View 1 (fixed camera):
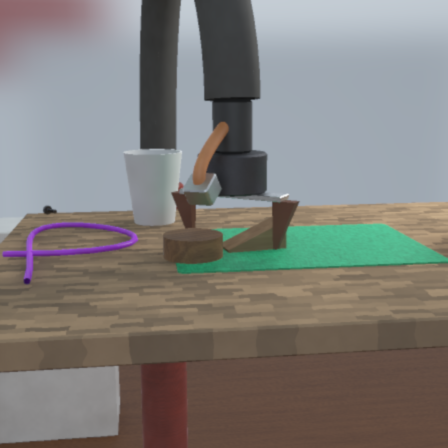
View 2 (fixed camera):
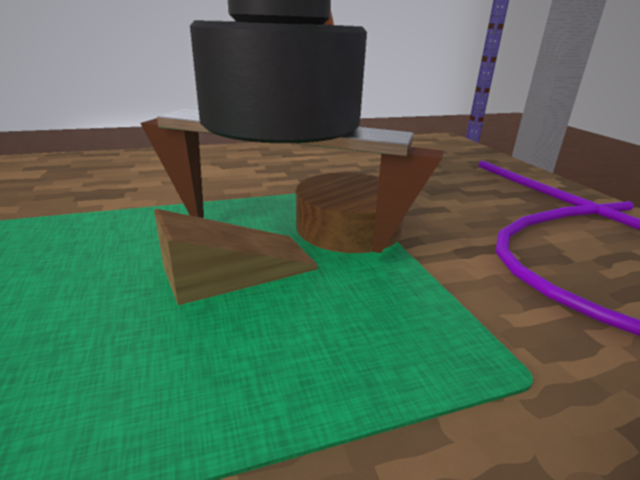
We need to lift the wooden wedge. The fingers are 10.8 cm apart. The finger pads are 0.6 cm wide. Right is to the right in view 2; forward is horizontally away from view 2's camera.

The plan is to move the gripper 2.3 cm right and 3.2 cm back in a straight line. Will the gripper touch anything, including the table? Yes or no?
Yes
